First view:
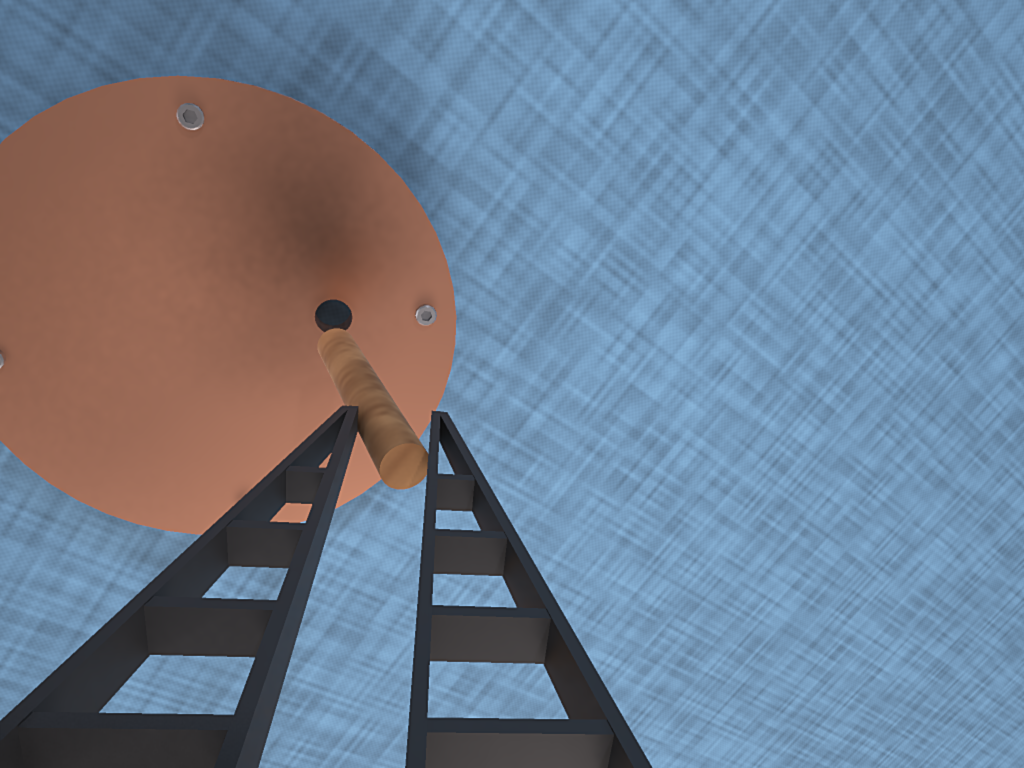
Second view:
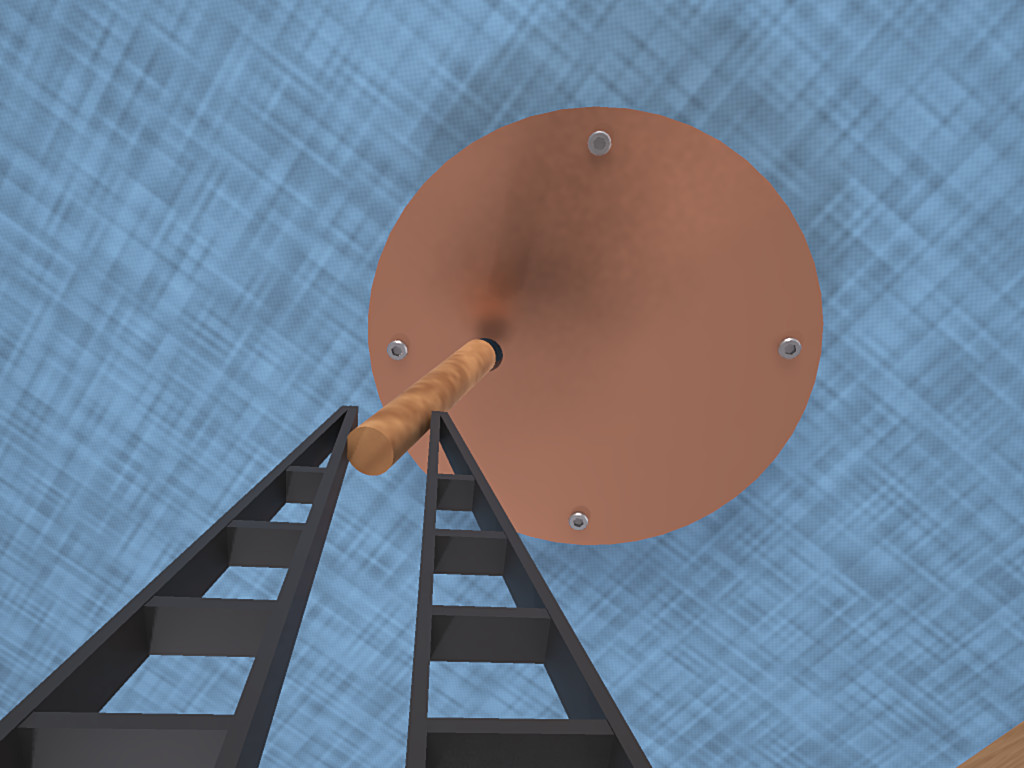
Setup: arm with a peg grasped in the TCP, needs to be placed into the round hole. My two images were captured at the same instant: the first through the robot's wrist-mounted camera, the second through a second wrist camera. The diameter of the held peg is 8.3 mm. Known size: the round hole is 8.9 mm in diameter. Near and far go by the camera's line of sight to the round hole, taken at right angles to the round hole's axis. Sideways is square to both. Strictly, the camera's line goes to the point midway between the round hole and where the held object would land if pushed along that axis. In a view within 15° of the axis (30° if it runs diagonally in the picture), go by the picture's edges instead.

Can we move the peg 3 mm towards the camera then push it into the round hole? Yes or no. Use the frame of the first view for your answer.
No. Tilt the peg's tail end 9° left, pivoting on its tip. Then make that move, and guide it straight in.
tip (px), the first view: (336, 345)
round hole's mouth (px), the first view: (333, 317)
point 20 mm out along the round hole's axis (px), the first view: (335, 344)
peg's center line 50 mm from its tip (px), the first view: (392, 443)
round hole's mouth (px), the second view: (485, 355)
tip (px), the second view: (478, 356)
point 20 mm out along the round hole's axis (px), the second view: (473, 379)
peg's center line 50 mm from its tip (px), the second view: (390, 432)
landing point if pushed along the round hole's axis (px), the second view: (485, 343)
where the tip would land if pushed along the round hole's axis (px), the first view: (334, 329)
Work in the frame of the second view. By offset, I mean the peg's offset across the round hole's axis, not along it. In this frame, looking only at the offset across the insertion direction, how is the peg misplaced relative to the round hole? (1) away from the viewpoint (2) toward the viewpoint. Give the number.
2
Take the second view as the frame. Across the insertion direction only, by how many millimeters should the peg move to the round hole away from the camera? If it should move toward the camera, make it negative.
+3 mm
